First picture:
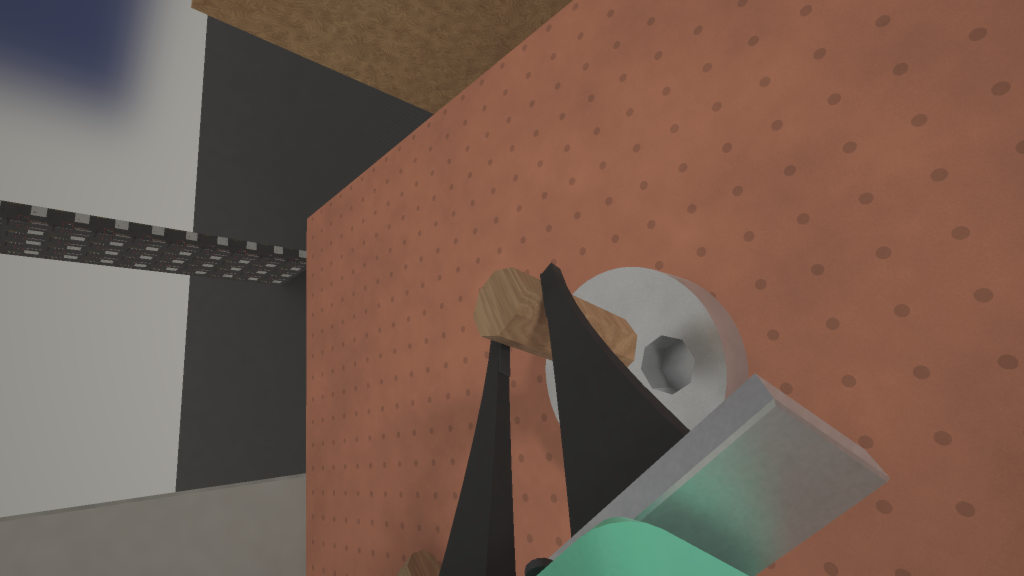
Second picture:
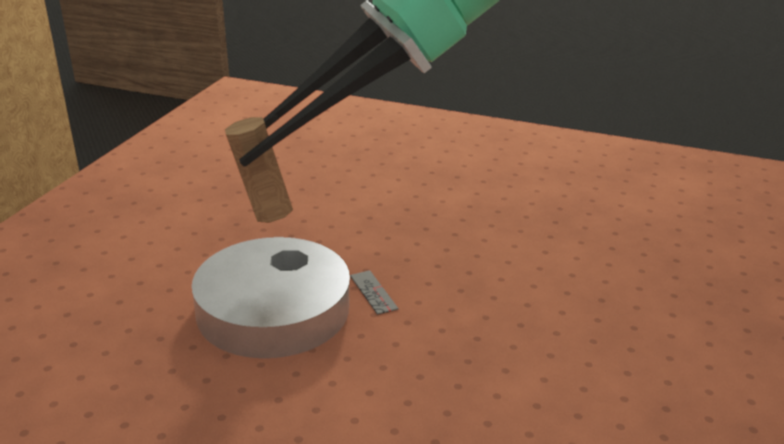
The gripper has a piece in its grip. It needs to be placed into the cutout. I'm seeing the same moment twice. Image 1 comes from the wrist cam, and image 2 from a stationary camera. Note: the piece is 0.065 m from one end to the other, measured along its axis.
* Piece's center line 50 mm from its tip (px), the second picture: [251, 146]
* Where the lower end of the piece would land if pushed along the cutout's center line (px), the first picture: [657, 350]
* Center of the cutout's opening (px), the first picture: [666, 364]
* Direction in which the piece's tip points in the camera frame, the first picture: [0.75, 0.32, 0.57]
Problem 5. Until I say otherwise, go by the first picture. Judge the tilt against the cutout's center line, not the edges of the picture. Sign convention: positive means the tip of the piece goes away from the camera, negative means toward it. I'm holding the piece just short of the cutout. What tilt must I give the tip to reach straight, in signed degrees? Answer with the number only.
6
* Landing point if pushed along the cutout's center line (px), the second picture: [277, 260]
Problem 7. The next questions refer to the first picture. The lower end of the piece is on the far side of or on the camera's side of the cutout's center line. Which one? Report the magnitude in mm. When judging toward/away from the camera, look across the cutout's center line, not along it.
Far side, 5.0 mm
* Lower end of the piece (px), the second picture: [274, 212]
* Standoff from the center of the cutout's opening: 39.0 mm
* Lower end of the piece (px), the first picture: [611, 348]
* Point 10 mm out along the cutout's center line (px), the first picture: [656, 364]
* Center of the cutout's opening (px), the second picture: [289, 260]
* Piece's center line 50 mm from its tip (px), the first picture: [526, 313]
